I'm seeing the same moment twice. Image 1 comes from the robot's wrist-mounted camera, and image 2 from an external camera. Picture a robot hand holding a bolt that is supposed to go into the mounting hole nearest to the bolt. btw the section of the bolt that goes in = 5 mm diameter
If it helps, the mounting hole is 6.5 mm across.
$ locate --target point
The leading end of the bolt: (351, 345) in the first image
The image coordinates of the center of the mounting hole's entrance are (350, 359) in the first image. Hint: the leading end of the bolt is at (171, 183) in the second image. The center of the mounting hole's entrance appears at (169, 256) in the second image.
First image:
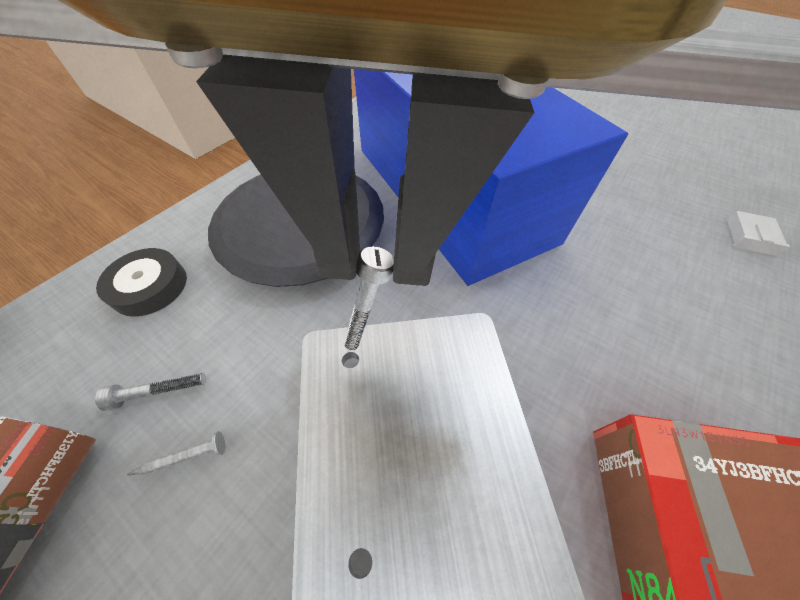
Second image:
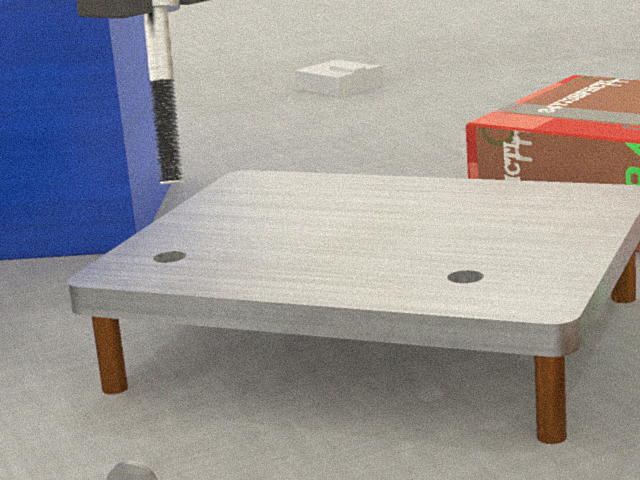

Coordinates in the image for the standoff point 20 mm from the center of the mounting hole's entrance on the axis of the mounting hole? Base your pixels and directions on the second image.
(157, 156)
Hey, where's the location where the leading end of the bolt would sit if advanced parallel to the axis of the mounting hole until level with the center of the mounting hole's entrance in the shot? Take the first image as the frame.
(355, 362)
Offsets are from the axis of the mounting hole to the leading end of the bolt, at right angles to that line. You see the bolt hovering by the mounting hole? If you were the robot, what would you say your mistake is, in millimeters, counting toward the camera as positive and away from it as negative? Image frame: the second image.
-1.0 mm
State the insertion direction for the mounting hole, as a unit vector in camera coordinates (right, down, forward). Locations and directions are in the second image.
[0.08, 0.94, 0.32]
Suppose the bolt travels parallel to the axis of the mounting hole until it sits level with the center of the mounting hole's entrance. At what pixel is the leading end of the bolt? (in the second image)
(180, 254)
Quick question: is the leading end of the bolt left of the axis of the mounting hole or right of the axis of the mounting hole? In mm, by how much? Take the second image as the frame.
right, 2.0 mm
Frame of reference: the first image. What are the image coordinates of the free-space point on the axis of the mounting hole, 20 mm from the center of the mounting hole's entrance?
(342, 334)
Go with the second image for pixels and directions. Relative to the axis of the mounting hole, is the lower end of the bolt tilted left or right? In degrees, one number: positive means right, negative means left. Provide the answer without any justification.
-1.5
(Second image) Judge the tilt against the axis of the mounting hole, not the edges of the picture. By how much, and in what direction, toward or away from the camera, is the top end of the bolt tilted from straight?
19.1° away from the camera
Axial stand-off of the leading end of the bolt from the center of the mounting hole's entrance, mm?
14.3 mm
